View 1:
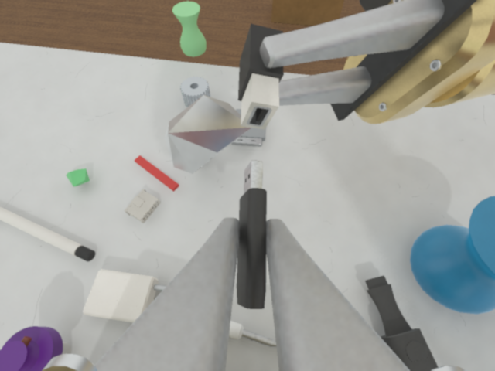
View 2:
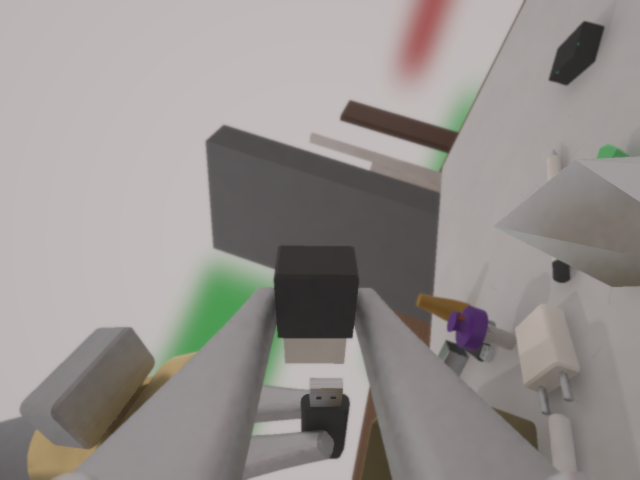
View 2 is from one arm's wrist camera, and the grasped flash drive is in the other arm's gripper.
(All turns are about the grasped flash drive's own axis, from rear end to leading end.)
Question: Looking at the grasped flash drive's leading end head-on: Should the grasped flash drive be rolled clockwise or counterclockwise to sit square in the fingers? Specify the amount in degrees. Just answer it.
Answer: Clockwise, 15°

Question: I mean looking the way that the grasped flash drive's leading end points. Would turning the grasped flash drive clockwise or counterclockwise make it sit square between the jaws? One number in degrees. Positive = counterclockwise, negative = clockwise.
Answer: 15
